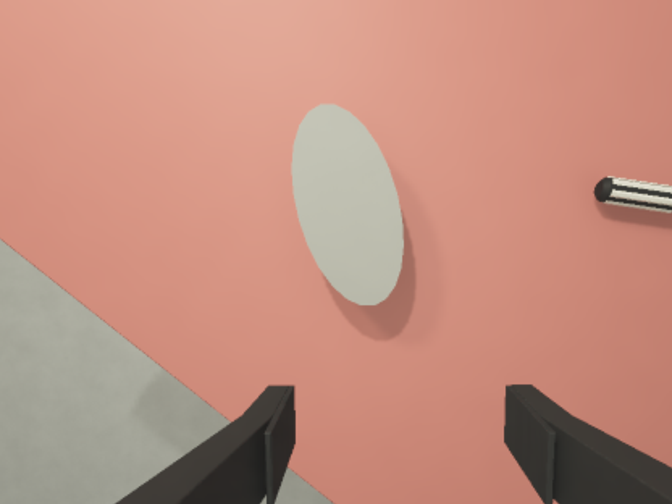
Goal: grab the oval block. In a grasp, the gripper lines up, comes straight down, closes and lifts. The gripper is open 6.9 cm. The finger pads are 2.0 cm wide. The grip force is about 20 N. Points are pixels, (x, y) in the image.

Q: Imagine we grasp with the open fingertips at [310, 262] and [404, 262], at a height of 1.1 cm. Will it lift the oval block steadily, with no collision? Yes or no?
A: Yes
